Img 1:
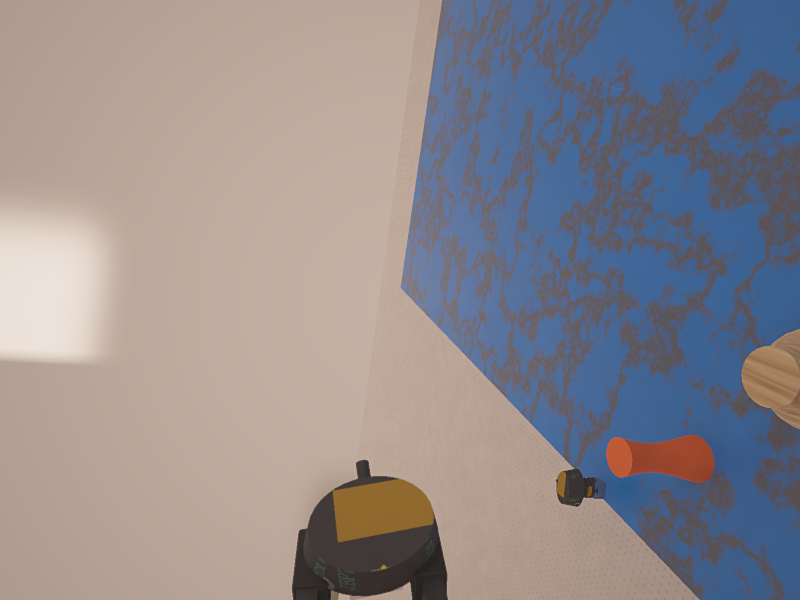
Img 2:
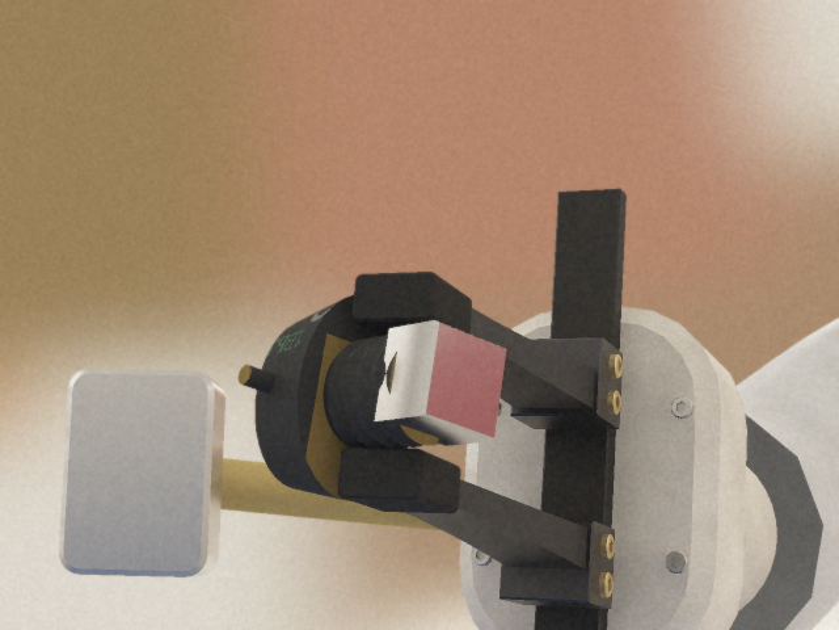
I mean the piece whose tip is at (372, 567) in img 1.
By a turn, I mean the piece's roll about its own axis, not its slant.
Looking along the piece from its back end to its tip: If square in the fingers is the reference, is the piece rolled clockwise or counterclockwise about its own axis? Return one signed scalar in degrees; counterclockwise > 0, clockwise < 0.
+6
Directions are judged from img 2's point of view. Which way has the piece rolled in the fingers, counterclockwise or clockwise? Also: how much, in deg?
Clockwise, 6°
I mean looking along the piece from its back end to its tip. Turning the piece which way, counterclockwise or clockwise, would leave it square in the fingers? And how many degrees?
Clockwise, 6°
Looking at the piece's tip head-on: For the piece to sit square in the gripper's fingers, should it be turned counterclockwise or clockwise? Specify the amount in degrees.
Counterclockwise, 6°
